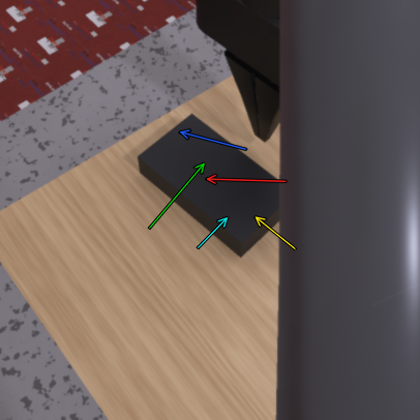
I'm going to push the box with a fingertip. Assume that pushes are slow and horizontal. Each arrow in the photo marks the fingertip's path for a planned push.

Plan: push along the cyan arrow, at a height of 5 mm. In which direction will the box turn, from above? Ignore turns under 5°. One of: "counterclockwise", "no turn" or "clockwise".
counterclockwise
